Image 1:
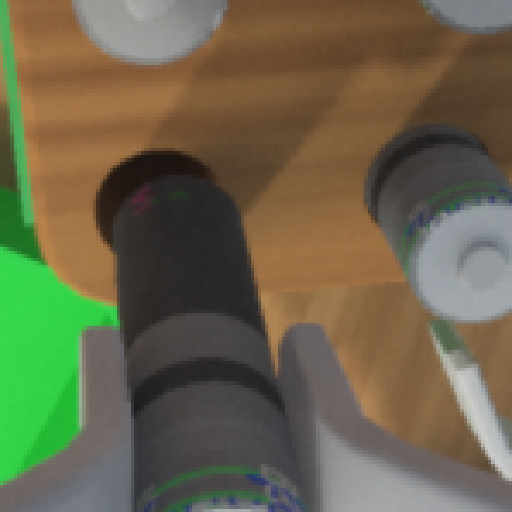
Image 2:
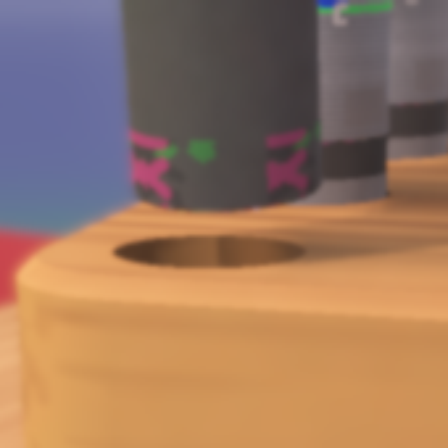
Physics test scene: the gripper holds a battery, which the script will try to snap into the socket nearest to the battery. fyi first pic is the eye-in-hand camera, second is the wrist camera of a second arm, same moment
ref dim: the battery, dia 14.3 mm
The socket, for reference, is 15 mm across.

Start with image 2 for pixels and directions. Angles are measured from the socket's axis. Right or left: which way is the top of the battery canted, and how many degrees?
Left, 3 degrees
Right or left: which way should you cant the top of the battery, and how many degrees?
Right, 3 degrees
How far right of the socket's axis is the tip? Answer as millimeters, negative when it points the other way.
1.4
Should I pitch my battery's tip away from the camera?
No.
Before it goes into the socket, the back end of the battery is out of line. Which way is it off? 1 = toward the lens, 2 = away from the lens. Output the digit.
1
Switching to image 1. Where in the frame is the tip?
(177, 230)
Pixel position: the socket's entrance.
(160, 210)
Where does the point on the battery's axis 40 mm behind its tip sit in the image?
(212, 480)
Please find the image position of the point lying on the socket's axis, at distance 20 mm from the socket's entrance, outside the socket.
(174, 294)
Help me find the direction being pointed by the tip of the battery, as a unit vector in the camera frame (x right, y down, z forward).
[-0.04, -0.50, 0.86]
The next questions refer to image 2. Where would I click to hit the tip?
(227, 191)
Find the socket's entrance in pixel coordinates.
(209, 251)
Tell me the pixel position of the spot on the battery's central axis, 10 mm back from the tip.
(221, 54)
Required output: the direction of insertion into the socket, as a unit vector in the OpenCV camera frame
[0.00, 0.92, 0.39]
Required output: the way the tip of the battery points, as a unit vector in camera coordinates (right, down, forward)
[0.04, 0.88, 0.47]
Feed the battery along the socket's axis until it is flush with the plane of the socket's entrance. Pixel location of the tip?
(227, 253)
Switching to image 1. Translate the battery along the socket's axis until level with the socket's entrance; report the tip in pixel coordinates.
(174, 212)
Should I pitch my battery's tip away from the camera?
Yes.
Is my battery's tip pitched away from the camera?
No.
